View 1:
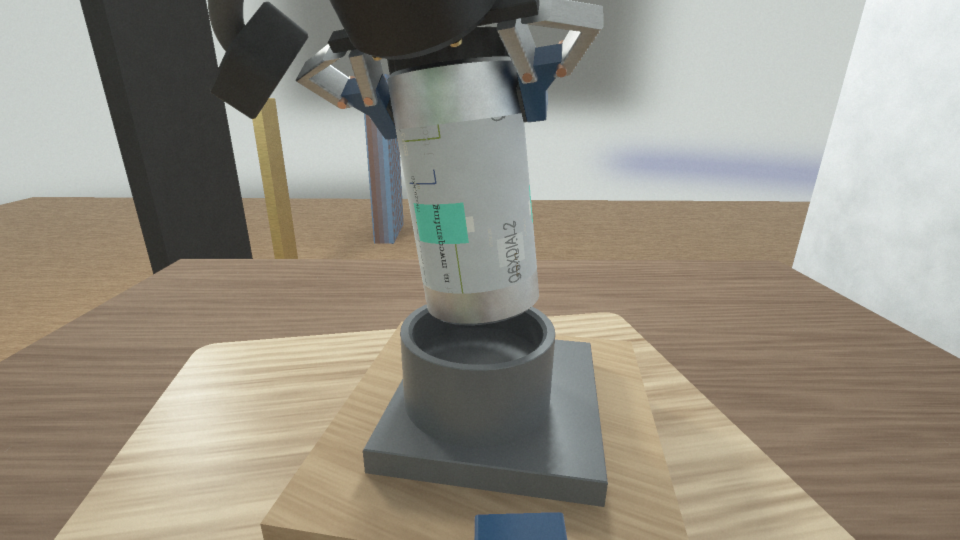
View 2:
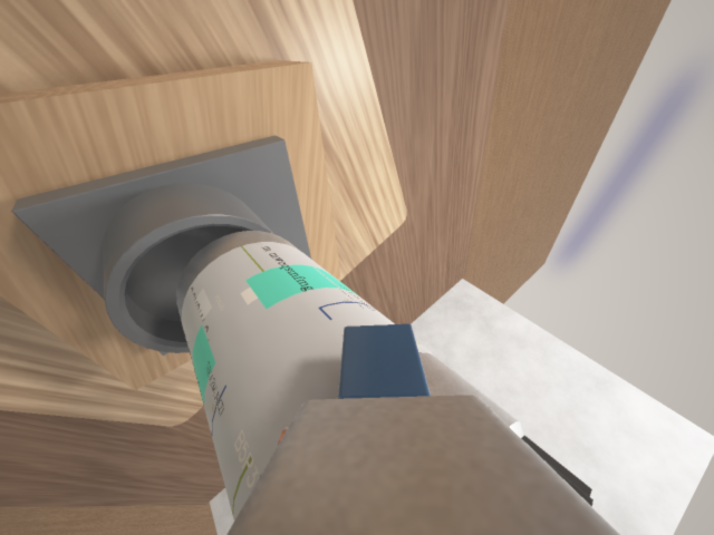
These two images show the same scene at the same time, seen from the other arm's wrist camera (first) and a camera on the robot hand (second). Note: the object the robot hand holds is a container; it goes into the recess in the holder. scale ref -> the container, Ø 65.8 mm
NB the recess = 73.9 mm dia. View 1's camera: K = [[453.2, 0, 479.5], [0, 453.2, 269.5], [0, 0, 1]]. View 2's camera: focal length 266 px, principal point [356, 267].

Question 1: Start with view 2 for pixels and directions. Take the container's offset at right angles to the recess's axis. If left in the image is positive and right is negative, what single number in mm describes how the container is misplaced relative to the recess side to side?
-15 mm
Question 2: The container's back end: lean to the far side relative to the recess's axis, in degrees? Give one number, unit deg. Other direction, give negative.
-8
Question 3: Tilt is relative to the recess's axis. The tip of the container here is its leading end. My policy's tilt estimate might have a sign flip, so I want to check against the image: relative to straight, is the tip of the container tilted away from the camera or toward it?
The tip is tilted away from the camera.
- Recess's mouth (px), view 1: [477, 326]
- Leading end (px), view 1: [483, 301]
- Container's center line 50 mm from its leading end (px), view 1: [472, 218]
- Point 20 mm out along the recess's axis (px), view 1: [478, 294]
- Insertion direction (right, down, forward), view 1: [-0.01, 0.93, 0.36]
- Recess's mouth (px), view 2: [215, 290]
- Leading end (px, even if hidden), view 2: [248, 287]
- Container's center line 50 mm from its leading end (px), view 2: [287, 342]
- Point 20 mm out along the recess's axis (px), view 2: [227, 313]
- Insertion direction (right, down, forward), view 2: [-0.60, -0.51, 0.61]
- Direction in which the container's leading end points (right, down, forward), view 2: [-0.60, -0.40, 0.69]
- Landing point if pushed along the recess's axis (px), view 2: [243, 279]
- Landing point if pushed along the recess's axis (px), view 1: [483, 314]
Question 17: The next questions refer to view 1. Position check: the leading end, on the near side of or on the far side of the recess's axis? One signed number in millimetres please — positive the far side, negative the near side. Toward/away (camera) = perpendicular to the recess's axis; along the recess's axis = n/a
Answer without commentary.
15
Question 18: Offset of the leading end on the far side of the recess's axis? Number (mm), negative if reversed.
15
